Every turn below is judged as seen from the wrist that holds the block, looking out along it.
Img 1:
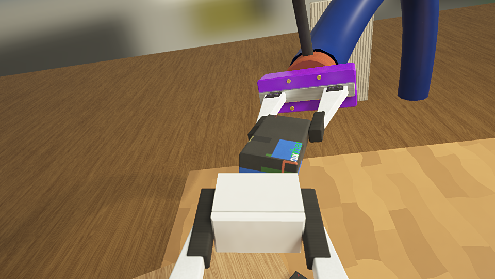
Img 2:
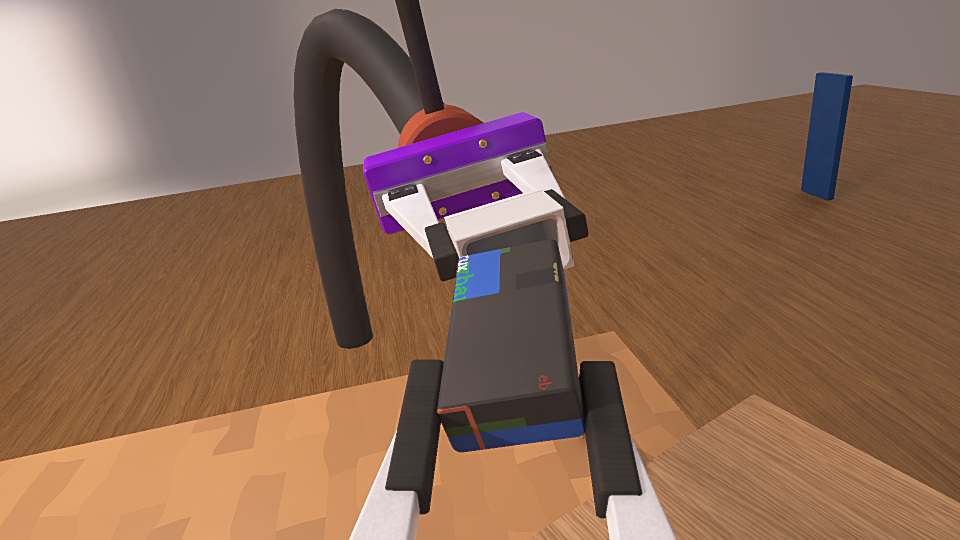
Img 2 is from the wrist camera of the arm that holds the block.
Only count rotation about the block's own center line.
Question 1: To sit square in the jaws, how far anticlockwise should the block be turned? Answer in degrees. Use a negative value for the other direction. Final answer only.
-13.1

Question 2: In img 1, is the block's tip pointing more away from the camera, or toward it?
toward

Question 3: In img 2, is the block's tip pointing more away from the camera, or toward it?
away
